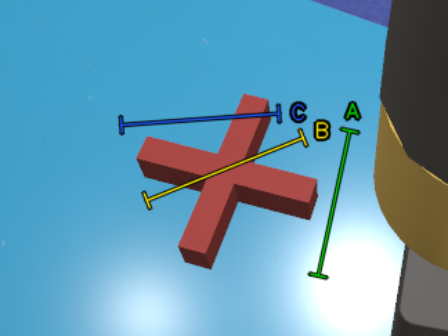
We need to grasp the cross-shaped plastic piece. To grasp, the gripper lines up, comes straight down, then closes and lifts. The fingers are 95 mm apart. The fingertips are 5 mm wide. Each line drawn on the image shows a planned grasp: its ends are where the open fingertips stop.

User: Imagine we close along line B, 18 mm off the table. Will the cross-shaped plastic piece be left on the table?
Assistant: No
